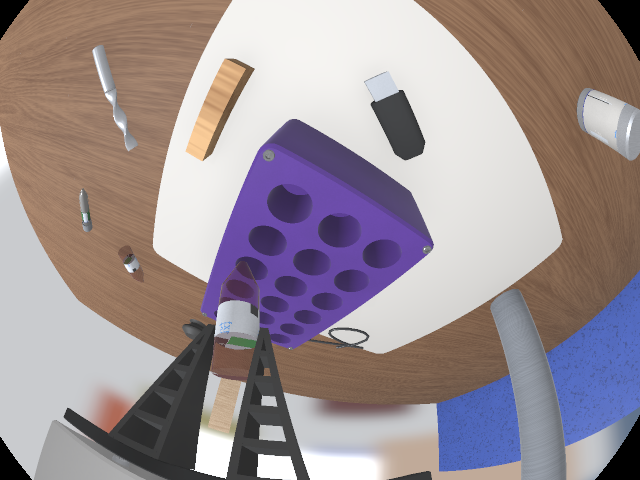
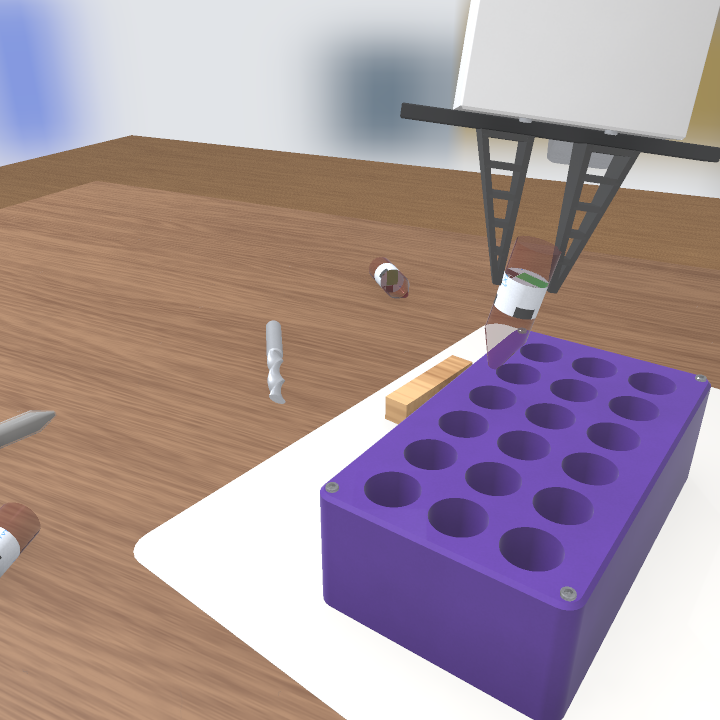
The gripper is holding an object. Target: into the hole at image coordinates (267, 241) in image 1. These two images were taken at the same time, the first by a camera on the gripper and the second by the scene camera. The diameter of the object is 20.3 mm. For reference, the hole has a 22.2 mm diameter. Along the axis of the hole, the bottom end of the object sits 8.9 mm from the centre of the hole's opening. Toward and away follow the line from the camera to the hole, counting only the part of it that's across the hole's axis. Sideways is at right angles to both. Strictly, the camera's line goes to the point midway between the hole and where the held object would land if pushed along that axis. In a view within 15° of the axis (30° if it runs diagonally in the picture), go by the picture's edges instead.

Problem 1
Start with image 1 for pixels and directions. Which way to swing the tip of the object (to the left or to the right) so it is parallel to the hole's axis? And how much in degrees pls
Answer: right, 12.5°
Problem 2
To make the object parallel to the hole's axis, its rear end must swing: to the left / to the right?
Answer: left
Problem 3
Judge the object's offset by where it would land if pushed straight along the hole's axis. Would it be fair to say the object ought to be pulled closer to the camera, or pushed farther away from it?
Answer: pulled
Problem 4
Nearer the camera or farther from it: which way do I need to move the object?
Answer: Nearer the camera.
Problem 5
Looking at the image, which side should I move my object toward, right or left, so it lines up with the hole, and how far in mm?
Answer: Right, 7.8 mm
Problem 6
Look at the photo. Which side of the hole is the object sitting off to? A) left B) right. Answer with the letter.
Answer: A
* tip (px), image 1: [243, 264]
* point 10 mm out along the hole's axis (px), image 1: [262, 254]
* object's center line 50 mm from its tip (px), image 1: [236, 346]
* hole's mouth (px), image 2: [518, 373]
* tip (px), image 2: [493, 366]
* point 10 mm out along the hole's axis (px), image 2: [520, 355]
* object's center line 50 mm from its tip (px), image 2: [528, 272]
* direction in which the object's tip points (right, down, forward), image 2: [-0.23, 0.84, 0.48]
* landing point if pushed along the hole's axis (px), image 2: [491, 382]
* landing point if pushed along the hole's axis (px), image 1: [247, 253]
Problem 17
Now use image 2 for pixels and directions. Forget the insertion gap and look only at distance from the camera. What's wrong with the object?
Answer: Too close to the camera.
